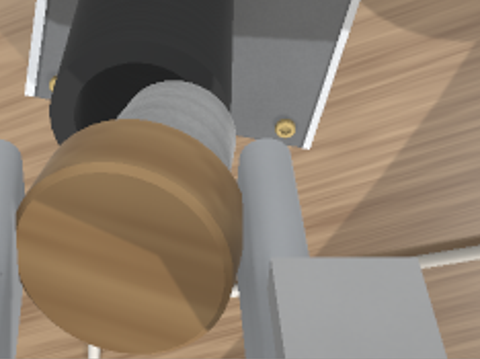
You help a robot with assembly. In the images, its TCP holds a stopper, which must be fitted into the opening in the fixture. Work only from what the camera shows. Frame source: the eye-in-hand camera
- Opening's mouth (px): [139, 119]
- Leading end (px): [178, 133]
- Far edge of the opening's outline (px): [133, 171]
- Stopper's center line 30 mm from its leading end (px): [134, 229]
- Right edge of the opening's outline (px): [205, 127]
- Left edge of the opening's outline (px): [73, 111]
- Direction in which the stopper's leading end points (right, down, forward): [0.25, -0.46, 0.85]
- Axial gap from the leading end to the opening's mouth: 4.7 mm
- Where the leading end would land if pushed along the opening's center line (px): [180, 117]
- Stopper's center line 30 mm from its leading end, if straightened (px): [167, 253]
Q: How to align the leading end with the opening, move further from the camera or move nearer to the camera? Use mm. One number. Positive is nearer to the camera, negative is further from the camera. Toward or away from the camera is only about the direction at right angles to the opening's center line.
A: -1.4
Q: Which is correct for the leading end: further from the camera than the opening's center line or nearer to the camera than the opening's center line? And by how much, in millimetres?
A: Nearer, 1.4 mm
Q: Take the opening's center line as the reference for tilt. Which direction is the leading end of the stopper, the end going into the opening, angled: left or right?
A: right
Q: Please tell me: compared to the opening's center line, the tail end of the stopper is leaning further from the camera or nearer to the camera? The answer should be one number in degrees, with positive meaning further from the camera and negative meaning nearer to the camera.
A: -6.4
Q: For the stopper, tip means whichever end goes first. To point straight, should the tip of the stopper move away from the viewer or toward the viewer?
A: toward
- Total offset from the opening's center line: 7.0 mm
